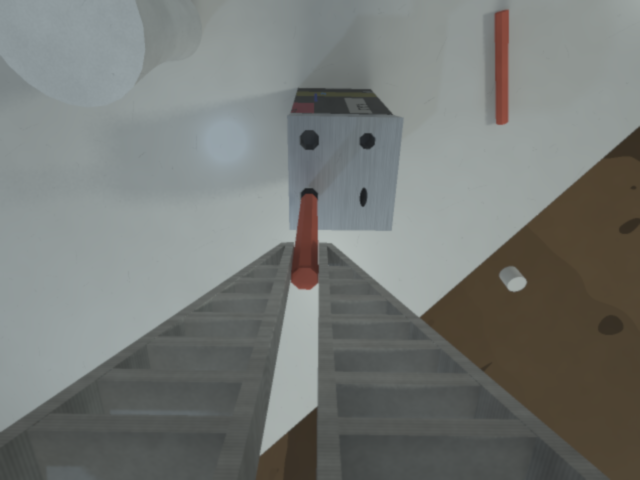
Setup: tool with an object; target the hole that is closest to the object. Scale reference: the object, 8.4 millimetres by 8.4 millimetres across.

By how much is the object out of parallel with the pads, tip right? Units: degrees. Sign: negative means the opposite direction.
-1
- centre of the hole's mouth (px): (309, 196)
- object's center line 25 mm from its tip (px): (308, 217)
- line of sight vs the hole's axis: 16 degrees
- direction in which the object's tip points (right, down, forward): [-0.01, -0.39, 0.92]
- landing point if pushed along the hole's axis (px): (309, 197)
